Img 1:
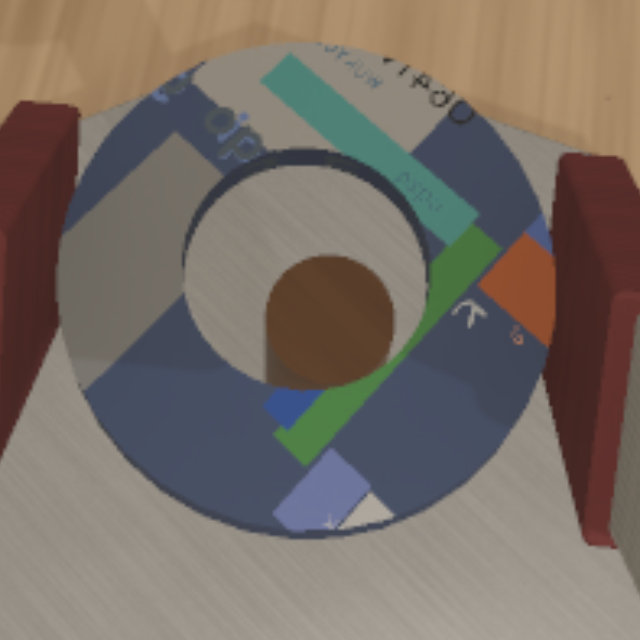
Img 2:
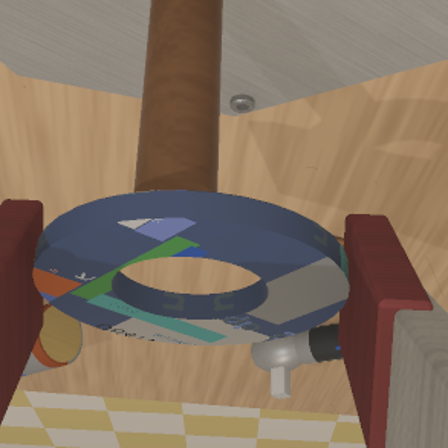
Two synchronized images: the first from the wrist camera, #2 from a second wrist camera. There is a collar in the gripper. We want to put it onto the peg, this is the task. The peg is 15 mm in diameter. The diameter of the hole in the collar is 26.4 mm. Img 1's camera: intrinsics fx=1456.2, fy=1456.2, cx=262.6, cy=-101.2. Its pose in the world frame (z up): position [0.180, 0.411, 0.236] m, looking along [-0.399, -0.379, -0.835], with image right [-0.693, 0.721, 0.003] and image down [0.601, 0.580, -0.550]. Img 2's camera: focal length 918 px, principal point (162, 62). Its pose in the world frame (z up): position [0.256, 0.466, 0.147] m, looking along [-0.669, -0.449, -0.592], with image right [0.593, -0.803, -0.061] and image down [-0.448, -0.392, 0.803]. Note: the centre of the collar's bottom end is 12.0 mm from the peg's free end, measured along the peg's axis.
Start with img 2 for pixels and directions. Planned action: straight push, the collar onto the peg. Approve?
Yes. It's lined up and straight, so guide it straight on.
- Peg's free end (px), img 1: (330, 317)
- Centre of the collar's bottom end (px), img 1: (304, 278)
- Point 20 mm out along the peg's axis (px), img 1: (338, 258)
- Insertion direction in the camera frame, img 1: [0.00, 0.55, 0.83]
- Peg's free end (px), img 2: (175, 199)
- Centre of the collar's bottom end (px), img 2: (190, 263)
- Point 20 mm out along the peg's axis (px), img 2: (168, 307)
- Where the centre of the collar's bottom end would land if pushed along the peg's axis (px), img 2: (193, 200)
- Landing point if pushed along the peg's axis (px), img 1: (302, 313)

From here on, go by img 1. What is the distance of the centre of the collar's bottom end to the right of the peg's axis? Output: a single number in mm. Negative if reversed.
-3.3

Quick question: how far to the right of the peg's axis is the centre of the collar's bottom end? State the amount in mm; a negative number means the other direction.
-3.3

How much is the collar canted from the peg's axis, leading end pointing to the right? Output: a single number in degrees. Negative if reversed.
0
